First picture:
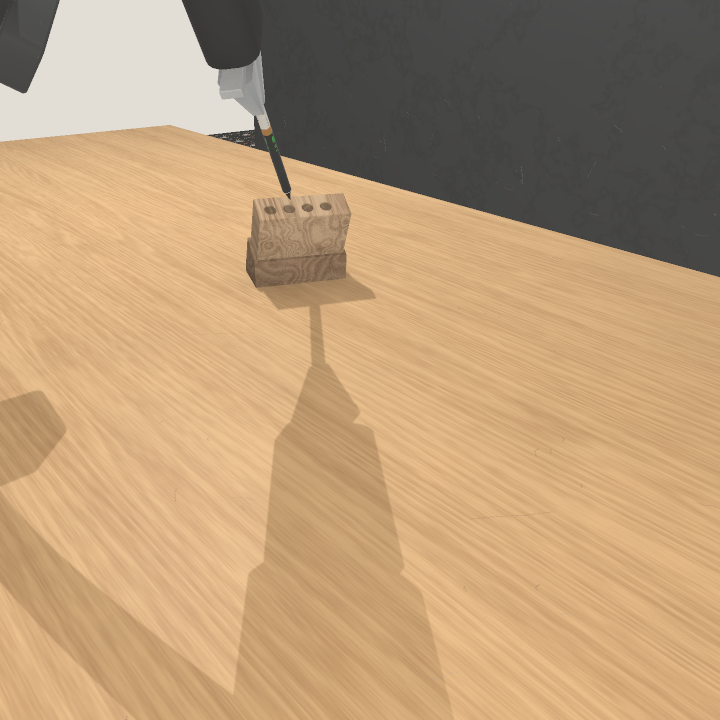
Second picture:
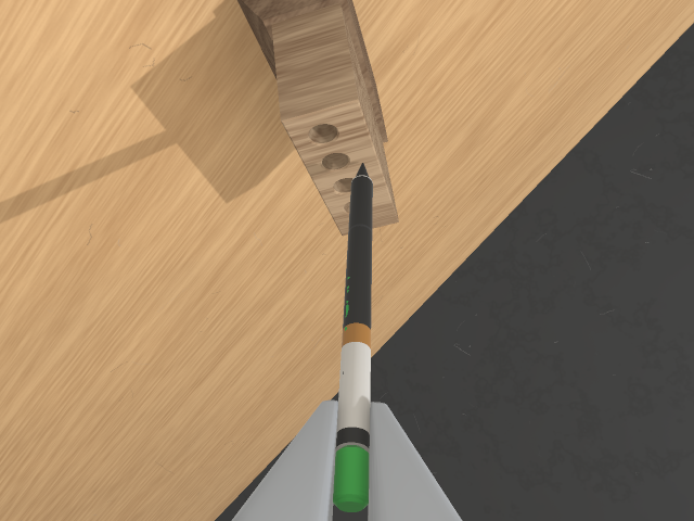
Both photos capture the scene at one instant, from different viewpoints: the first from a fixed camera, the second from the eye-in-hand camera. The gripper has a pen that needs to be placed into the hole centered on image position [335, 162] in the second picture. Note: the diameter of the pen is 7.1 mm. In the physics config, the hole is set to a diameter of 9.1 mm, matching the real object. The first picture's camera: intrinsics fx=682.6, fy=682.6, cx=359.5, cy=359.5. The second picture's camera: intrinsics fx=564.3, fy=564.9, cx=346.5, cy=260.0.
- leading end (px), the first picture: (290, 199)
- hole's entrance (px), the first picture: (289, 208)
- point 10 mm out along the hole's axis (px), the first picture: (290, 198)
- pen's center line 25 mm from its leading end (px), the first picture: (283, 178)
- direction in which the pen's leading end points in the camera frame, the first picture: [0.13, 0.43, 0.89]
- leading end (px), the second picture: (362, 163)
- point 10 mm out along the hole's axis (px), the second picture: (339, 186)
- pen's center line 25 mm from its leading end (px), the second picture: (361, 209)
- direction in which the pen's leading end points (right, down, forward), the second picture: [0.04, -0.70, 0.72]
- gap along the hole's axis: 1.2 mm
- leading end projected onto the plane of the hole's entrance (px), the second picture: (362, 160)
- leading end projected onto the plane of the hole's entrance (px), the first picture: (290, 200)

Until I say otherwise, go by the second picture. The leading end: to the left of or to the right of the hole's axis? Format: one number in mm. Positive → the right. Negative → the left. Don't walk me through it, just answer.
+9.1

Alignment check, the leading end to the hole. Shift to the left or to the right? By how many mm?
9.1 mm left

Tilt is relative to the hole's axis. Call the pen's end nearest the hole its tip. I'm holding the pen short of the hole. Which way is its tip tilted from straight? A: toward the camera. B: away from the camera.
B

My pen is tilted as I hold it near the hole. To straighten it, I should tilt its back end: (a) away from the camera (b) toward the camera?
a

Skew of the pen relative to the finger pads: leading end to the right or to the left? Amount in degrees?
0.0°

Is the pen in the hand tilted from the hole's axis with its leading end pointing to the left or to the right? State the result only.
right

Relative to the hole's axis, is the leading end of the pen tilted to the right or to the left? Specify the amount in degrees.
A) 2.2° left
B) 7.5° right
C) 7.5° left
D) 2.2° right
B

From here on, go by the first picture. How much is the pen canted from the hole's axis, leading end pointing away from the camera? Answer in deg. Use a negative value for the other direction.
+10.9
